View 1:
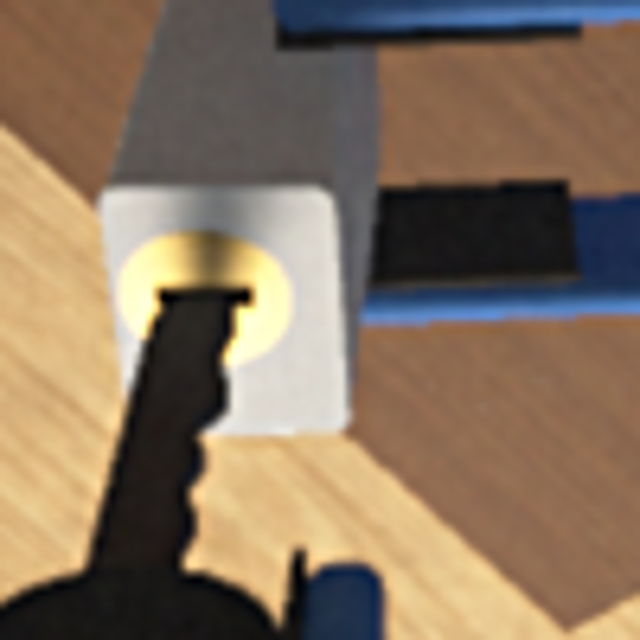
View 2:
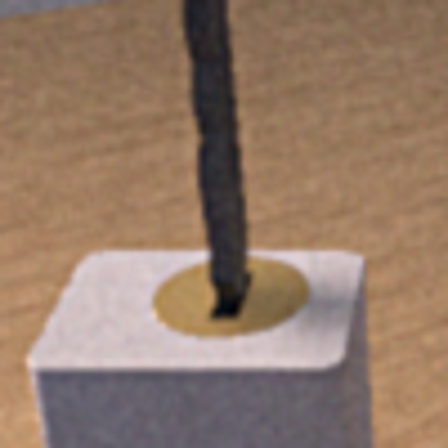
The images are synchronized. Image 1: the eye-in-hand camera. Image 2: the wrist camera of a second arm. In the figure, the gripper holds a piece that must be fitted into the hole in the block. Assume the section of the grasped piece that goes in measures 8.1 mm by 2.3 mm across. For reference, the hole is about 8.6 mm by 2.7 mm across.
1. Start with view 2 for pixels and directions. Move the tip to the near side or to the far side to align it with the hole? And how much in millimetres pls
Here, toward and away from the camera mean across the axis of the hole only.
0.0 mm
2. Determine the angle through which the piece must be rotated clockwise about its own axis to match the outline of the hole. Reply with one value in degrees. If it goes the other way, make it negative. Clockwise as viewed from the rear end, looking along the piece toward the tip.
0
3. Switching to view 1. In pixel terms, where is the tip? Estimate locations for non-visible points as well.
(204, 301)
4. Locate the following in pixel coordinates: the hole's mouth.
(205, 297)
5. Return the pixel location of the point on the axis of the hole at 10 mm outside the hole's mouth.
(188, 373)
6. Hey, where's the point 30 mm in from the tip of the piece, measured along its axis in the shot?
(146, 554)
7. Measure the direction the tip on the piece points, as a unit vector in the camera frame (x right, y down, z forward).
[-0.03, -0.51, 0.86]
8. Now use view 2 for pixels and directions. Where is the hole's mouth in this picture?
(232, 295)
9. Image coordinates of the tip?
(231, 290)
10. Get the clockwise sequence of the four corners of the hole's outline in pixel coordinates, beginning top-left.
(225, 270), (255, 271), (238, 321), (207, 321)
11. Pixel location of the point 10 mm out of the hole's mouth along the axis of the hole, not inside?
(222, 198)
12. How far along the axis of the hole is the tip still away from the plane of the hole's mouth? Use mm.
0.6 mm
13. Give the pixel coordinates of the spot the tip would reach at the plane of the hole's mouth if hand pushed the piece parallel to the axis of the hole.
(232, 295)
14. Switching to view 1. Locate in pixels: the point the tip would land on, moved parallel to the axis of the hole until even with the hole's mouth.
(205, 297)
